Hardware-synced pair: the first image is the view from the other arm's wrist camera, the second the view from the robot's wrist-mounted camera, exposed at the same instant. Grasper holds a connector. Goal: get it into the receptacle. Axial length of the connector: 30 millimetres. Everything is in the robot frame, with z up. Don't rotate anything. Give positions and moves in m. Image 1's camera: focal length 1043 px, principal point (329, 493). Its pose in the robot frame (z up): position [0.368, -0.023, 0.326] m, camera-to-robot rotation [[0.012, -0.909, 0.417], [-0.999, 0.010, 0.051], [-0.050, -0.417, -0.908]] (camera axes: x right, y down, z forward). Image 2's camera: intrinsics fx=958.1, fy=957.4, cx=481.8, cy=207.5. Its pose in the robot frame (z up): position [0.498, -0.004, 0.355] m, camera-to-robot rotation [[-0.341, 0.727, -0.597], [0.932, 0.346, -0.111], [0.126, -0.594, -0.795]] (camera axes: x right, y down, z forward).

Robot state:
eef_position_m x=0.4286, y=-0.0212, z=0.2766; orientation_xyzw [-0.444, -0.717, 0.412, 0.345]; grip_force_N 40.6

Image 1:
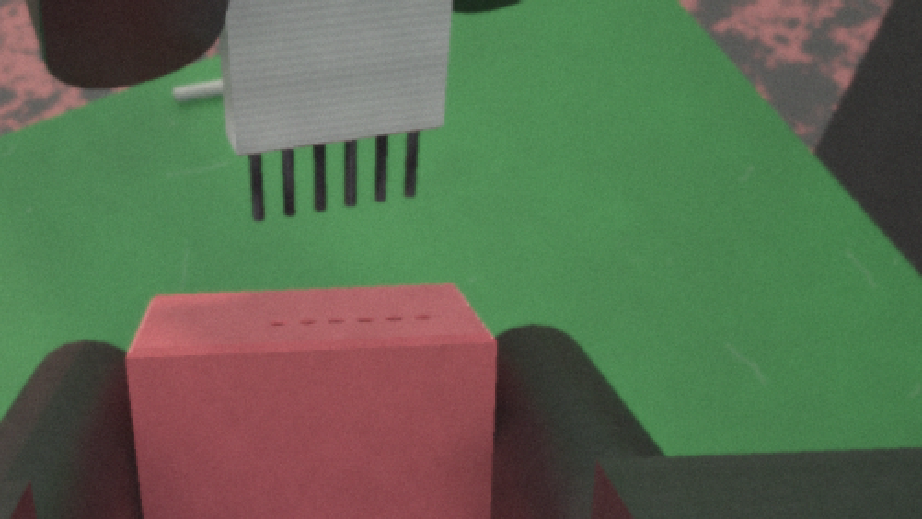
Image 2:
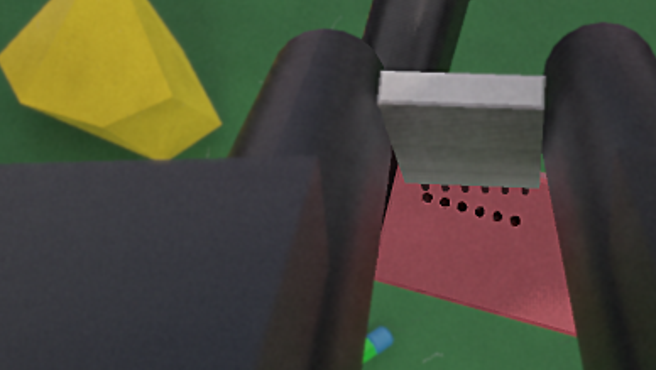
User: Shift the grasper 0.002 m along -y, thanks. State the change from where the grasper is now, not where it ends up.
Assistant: x=0.0000, y=-0.0020, z=0.0000

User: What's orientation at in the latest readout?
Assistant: [-0.444, -0.717, 0.412, 0.345]

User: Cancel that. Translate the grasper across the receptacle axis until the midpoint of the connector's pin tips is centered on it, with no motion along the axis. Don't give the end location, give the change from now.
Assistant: x=0.0026, y=-0.0009, z=-0.0023
